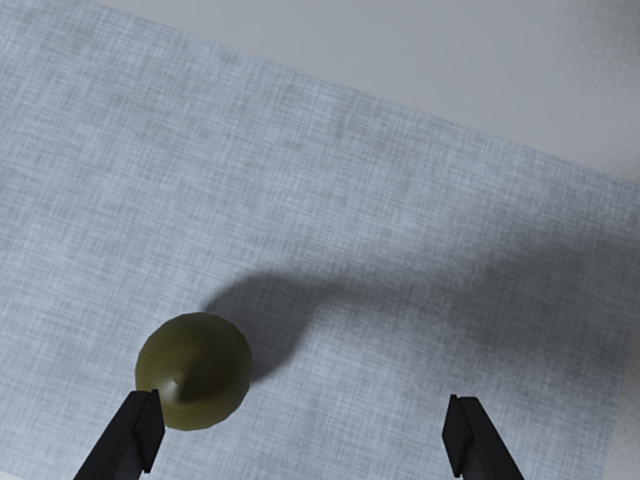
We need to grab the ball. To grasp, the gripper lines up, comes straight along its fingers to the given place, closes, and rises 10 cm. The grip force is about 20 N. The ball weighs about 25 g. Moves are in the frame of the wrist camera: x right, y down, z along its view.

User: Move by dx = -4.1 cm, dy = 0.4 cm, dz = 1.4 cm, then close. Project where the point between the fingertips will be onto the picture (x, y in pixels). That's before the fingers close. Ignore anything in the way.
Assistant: (184, 405)

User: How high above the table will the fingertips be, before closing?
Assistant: 3.9 cm

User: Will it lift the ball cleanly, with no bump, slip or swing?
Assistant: No

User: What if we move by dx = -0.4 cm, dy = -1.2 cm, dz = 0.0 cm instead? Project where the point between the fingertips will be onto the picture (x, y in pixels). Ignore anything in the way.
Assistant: (292, 371)

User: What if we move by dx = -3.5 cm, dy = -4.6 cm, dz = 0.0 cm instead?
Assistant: (191, 260)

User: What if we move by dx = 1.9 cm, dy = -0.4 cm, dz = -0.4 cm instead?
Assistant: (370, 403)

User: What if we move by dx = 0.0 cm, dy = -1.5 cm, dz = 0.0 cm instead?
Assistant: (305, 364)

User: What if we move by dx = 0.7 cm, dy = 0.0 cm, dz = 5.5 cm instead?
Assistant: (325, 361)

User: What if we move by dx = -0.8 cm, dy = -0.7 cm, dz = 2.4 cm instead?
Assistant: (285, 367)
